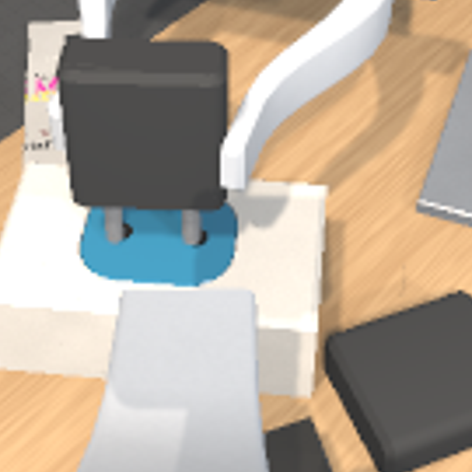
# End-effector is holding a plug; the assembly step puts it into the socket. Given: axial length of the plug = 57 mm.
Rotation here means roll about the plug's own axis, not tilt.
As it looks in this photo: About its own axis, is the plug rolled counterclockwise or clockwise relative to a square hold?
counterclockwise
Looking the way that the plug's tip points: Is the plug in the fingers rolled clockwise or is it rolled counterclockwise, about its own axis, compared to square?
counterclockwise
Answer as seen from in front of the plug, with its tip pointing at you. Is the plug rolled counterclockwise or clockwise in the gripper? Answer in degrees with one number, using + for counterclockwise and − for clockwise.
-15
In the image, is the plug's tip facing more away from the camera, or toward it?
away
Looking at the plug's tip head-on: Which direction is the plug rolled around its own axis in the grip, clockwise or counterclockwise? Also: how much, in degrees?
clockwise, 15°
